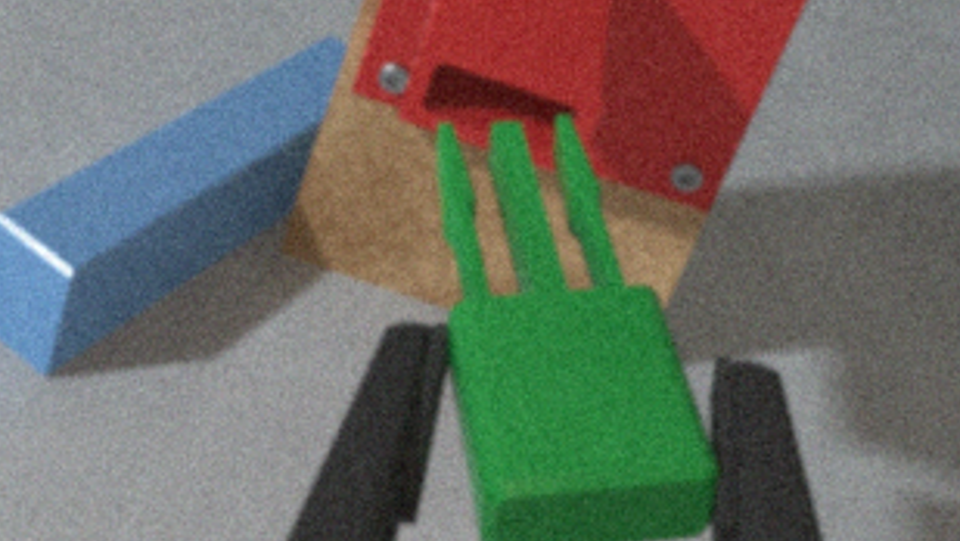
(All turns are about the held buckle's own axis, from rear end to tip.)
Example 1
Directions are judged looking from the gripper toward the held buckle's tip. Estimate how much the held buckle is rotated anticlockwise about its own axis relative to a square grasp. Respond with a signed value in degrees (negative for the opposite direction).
-1
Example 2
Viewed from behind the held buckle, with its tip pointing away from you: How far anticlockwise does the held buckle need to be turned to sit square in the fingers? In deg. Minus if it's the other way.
1
